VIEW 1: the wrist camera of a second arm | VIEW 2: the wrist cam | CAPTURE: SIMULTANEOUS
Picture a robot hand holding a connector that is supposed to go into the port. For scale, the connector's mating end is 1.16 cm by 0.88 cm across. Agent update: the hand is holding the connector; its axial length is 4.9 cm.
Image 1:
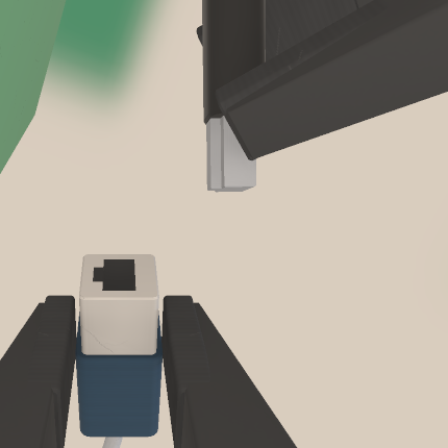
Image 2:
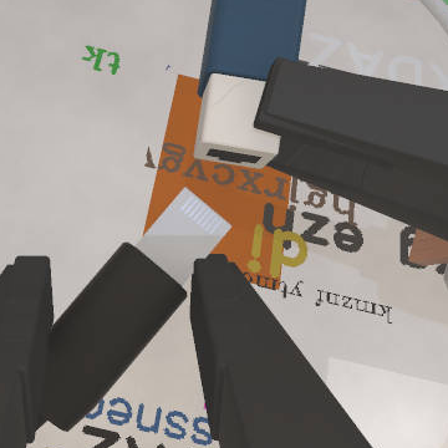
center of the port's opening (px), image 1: (119, 274)
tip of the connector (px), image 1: (234, 189)
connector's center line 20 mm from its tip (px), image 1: (233, 96)
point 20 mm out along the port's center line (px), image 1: (119, 193)
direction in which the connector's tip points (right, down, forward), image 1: [0.02, 1.00, 0.03]
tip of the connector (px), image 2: (206, 208)
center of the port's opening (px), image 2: (233, 156)
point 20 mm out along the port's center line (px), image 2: (220, 239)
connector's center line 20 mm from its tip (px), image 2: (140, 287)
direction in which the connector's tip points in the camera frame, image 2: [0.65, -0.76, 0.07]
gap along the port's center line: 17.5 mm
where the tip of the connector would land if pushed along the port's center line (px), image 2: (220, 121)
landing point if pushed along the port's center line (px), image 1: (225, 257)

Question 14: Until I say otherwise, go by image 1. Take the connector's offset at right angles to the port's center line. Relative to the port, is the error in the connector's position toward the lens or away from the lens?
Away from the lens

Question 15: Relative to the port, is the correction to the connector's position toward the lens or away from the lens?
Toward the lens

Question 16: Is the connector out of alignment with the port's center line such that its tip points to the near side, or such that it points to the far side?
near side

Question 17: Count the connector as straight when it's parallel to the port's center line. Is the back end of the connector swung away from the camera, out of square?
Yes

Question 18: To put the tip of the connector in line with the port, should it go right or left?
left

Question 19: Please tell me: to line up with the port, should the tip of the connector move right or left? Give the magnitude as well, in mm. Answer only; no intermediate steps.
24.0 mm left

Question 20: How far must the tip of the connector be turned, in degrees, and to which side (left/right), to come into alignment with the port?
5 degrees, left

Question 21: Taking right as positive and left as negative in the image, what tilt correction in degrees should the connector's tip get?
-5°

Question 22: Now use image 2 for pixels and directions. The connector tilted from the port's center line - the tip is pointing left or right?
right
